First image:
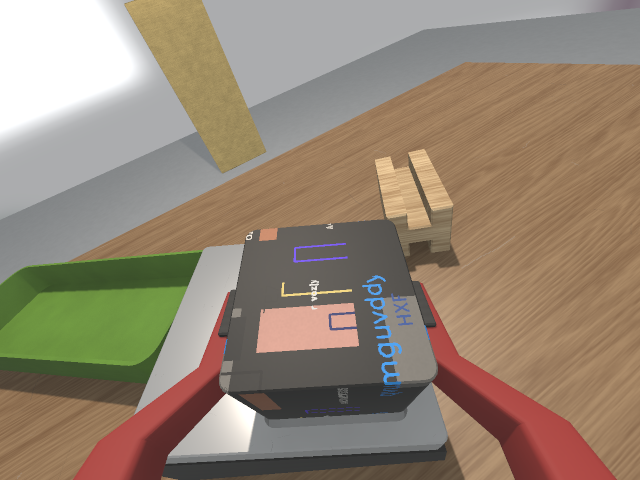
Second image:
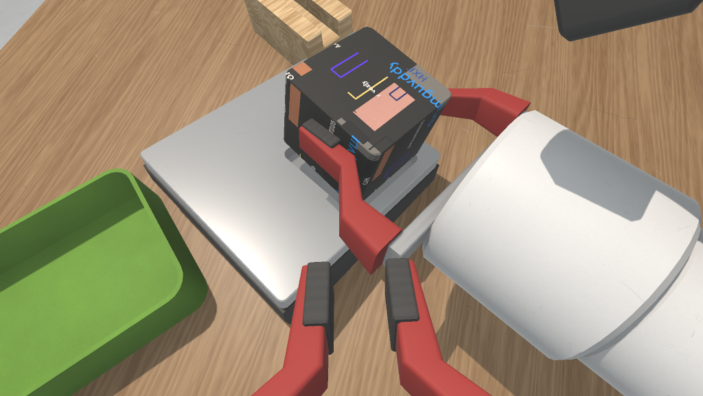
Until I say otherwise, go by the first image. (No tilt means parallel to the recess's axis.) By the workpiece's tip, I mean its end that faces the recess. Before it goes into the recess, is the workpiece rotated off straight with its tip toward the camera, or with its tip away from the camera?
It's rotated with its tip away from the camera.
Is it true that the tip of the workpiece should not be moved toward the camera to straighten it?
No
